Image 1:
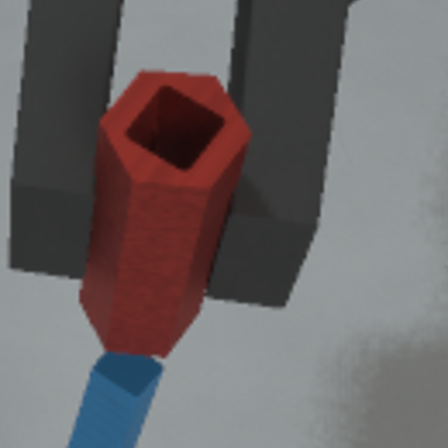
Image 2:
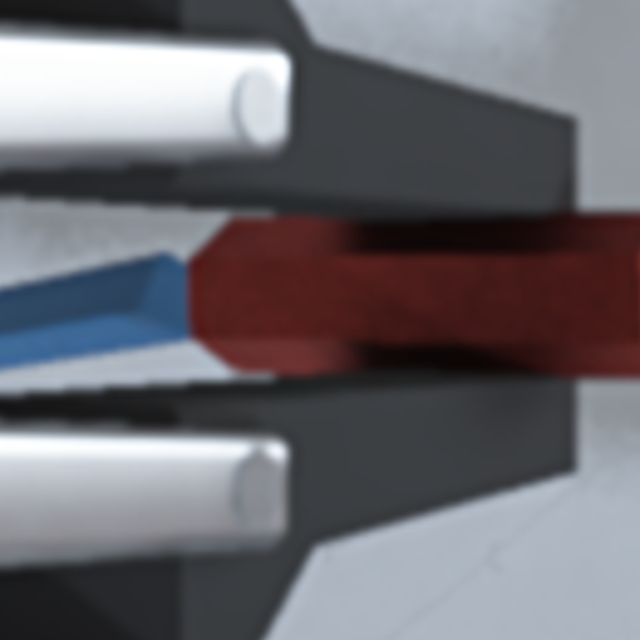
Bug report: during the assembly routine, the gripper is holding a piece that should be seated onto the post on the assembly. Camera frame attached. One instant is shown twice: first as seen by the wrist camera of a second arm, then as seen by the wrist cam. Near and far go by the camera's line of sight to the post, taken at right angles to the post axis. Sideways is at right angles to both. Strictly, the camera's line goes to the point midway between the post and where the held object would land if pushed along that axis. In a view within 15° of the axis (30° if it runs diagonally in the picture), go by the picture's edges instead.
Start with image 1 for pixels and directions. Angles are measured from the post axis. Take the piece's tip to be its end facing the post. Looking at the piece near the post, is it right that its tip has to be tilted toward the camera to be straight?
Yes
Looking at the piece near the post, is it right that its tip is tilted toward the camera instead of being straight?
No
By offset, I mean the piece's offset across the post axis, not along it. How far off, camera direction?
0.9 mm too far from the camera.
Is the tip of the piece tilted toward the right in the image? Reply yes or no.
yes
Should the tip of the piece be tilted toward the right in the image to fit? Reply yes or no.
no
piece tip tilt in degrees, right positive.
2
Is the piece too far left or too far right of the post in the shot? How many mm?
Left, 1.0 mm
